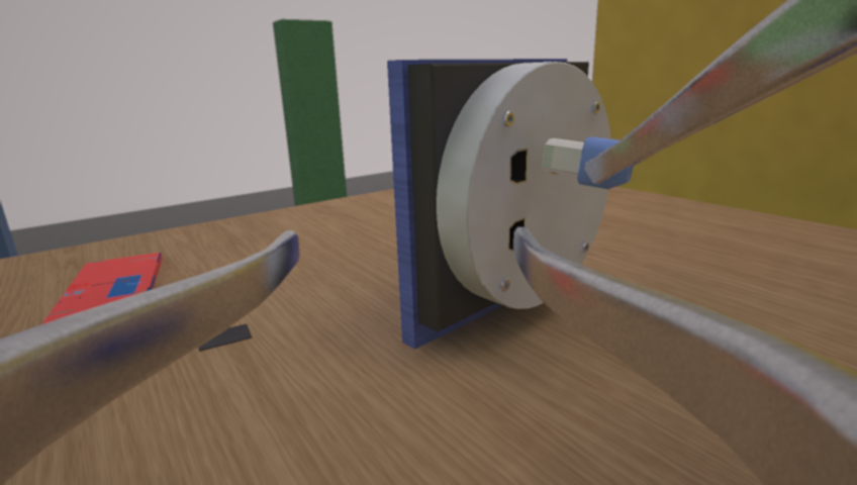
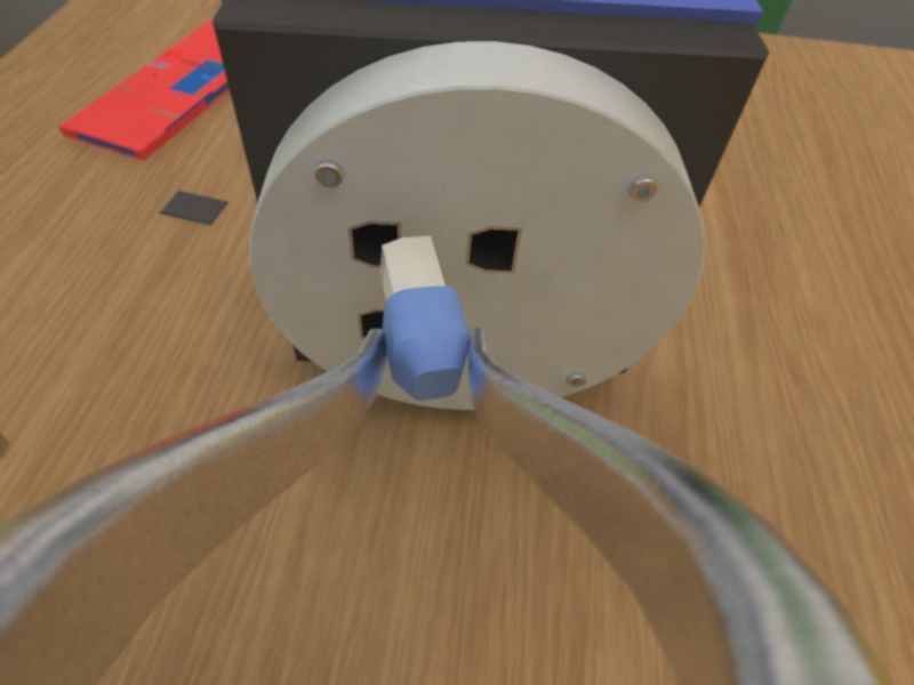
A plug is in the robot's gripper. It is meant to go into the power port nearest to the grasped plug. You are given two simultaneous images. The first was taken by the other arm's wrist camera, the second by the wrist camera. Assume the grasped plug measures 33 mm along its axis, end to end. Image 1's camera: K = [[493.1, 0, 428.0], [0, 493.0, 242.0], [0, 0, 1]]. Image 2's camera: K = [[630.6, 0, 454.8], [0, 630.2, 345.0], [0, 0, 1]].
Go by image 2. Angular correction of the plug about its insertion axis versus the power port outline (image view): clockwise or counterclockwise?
counterclockwise

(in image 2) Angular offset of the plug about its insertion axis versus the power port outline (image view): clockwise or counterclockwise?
clockwise

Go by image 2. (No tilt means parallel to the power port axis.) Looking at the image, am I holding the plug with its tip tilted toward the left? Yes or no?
Yes

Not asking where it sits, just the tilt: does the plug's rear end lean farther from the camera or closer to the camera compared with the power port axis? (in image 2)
farther

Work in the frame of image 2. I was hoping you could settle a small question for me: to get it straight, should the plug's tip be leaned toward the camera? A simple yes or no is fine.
No

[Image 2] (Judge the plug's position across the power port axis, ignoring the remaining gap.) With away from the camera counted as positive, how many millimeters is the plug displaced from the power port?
-6 mm

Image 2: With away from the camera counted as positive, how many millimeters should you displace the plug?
6 mm

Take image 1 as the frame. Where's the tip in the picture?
(547, 154)

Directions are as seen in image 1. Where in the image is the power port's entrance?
(518, 167)

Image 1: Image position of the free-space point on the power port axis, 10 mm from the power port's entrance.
(538, 169)

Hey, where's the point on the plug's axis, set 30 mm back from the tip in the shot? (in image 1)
(621, 166)

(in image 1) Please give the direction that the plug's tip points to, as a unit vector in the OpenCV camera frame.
[-0.84, -0.24, 0.48]

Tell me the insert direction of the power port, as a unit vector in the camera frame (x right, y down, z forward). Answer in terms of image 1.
[-0.68, -0.22, 0.70]

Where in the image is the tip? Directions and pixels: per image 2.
(404, 257)

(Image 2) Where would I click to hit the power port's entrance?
(375, 245)

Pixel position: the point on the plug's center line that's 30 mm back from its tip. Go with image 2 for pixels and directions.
(433, 370)

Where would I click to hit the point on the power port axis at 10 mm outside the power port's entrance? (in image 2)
(371, 275)

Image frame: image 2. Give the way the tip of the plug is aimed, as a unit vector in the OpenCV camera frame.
[-0.24, -0.82, 0.51]

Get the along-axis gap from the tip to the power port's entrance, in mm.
9 mm

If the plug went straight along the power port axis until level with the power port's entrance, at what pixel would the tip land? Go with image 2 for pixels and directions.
(406, 230)

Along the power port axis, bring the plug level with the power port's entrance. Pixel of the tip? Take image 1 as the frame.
(529, 152)

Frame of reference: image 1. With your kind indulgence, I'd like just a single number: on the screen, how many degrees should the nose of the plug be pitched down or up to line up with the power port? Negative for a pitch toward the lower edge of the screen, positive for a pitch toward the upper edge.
-2°

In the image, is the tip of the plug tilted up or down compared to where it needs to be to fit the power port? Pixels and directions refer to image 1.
up
